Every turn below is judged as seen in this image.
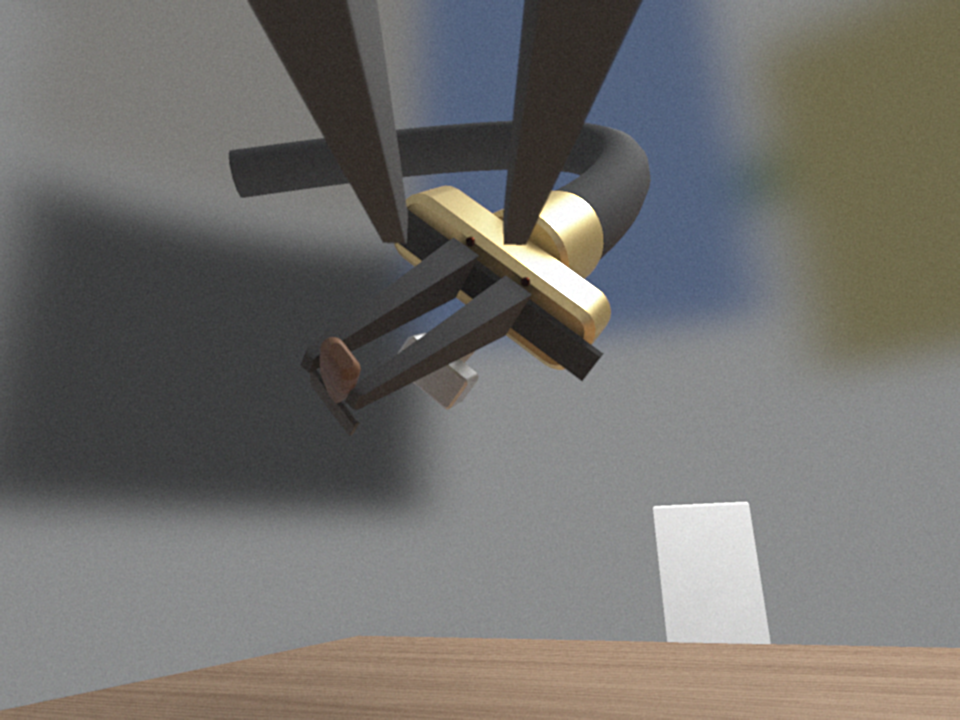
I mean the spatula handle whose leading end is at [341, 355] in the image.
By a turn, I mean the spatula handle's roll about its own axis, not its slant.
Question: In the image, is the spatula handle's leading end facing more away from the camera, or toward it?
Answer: Toward
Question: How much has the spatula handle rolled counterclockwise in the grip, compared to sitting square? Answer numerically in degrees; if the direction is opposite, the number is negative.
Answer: -11
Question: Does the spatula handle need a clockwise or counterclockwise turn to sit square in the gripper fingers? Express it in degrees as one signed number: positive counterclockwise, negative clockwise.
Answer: +11
